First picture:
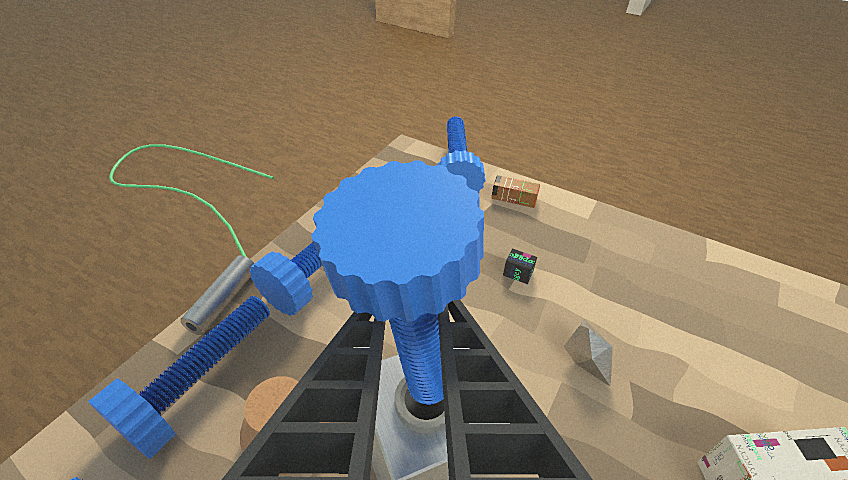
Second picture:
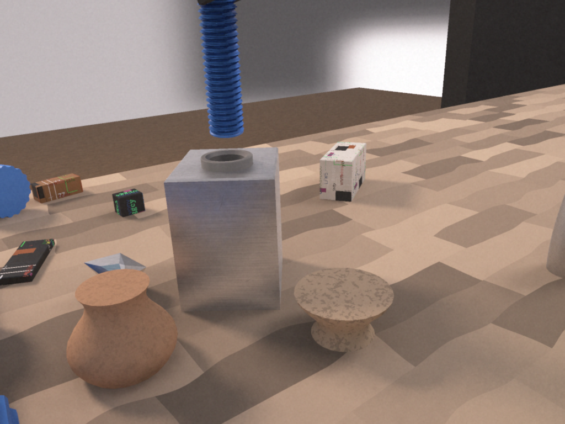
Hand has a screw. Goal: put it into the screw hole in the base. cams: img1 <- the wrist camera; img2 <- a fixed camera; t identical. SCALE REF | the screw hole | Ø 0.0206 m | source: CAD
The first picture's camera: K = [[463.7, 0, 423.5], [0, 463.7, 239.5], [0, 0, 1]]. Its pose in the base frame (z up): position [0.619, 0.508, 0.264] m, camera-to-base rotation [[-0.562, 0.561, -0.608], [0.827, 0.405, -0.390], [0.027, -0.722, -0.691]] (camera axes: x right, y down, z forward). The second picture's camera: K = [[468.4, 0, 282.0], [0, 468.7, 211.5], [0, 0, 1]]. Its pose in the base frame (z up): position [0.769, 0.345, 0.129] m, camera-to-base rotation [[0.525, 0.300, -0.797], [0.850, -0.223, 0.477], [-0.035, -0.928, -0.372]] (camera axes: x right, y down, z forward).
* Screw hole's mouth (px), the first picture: [426, 396]
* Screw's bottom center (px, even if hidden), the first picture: [429, 383]
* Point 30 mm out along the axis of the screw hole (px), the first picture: [428, 362]
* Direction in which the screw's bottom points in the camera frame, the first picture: [0.09, 0.66, 0.74]
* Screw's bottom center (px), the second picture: [226, 132]
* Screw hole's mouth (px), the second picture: [226, 155]
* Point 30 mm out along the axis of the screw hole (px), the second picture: [222, 102]
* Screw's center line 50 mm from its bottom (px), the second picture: [219, 39]
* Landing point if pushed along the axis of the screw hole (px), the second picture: [228, 155]
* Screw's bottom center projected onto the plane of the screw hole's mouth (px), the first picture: [428, 398]
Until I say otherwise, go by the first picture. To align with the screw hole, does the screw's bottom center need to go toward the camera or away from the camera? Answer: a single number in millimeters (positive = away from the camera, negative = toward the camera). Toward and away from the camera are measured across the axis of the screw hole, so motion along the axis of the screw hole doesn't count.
0.7
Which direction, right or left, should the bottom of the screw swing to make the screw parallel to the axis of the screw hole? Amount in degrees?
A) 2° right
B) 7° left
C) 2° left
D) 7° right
B
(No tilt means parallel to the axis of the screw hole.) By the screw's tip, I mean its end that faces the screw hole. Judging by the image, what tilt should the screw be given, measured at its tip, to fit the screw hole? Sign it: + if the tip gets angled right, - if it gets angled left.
-7°
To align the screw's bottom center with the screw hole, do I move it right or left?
Left
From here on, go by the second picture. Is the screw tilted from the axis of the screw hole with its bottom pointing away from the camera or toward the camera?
Away
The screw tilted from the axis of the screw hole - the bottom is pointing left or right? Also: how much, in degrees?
0°
